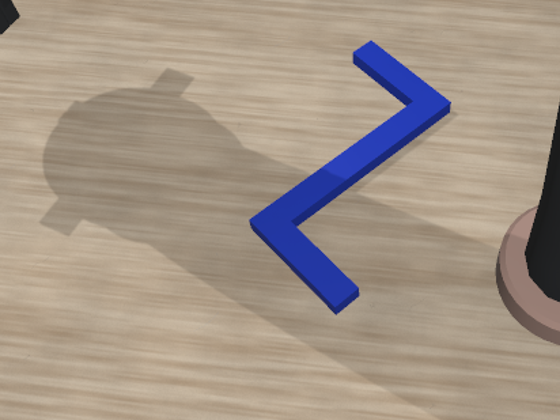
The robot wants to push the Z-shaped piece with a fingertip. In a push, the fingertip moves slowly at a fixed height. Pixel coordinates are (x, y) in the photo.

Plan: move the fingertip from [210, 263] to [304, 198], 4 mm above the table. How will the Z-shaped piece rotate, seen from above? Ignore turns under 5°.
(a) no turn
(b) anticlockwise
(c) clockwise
a
